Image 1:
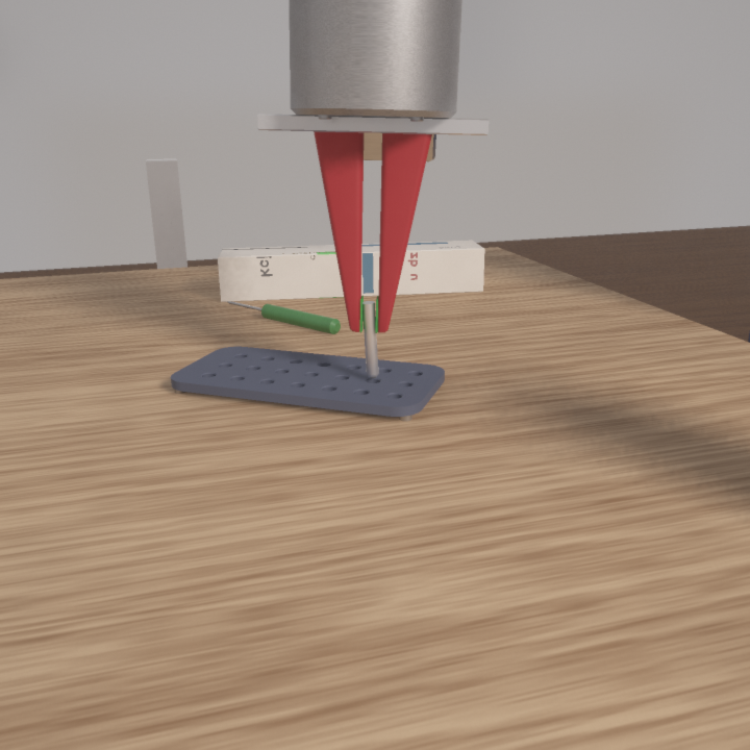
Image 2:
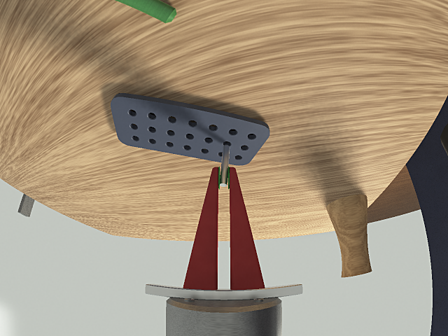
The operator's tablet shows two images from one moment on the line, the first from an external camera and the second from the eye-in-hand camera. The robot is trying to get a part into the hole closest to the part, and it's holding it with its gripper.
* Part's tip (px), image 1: (372, 378)
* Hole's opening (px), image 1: (373, 380)
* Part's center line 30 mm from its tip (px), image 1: (368, 311)
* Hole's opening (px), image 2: (226, 144)
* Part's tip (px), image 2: (226, 145)
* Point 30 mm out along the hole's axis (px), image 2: (225, 178)
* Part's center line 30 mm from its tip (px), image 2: (223, 180)
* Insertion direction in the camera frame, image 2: [0.04, -0.86, 0.52]
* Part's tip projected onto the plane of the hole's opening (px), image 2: (226, 144)
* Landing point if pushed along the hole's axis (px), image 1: (372, 380)
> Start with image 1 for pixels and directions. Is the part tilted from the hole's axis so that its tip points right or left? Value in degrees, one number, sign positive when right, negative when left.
2
